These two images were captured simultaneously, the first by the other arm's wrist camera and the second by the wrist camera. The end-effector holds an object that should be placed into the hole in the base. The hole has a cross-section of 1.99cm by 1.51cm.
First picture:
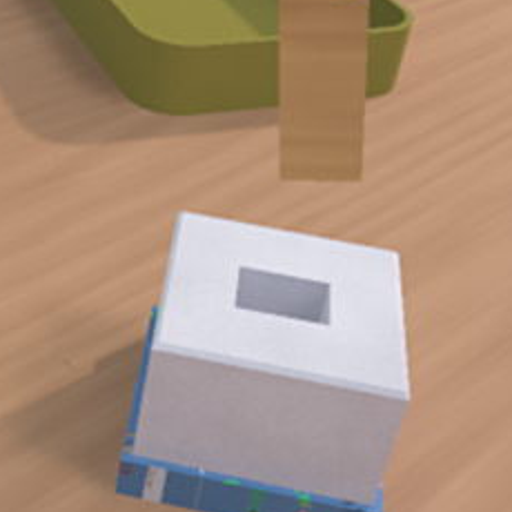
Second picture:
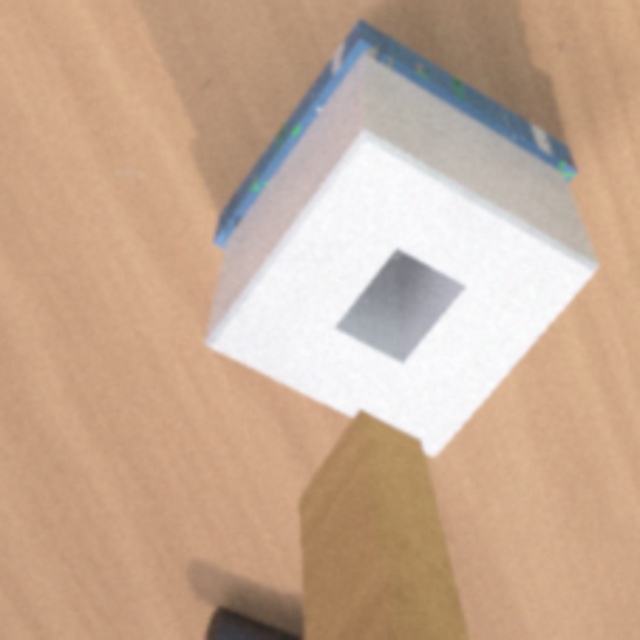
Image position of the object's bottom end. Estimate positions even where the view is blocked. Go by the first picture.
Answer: (320, 166)

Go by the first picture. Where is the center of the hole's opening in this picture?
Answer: (283, 295)

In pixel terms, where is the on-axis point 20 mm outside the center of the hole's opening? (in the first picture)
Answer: (303, 218)

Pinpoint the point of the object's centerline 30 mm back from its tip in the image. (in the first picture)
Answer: (323, 22)

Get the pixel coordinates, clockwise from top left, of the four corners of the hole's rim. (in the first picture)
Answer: (239, 265), (330, 283), (330, 326), (234, 307)

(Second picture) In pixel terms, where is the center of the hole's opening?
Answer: (400, 307)

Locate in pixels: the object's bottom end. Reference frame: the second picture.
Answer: (360, 468)

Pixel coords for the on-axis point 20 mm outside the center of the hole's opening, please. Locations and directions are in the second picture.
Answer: (405, 395)

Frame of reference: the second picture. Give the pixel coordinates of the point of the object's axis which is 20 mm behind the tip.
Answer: (377, 589)

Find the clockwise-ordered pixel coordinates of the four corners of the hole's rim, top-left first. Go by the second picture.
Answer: (396, 246), (468, 286), (403, 364), (332, 328)

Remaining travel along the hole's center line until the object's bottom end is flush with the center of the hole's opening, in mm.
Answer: 37.6 mm

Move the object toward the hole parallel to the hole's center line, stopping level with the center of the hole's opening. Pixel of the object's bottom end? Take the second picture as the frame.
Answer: (359, 285)

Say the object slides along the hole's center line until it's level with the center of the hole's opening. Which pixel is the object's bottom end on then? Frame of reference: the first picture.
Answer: (281, 319)

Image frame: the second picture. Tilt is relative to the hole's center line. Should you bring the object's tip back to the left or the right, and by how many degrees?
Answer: The right, 6°

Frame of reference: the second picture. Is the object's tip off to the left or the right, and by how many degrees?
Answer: The left, 6°

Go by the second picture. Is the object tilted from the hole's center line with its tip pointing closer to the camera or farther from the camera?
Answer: Farther

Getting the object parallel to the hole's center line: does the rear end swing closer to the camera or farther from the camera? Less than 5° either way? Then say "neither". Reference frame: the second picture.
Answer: Farther

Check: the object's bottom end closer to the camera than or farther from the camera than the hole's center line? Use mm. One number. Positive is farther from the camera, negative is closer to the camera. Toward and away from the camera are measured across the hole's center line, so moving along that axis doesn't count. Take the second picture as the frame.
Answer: -5.1

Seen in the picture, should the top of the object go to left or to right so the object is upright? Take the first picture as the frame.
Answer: right
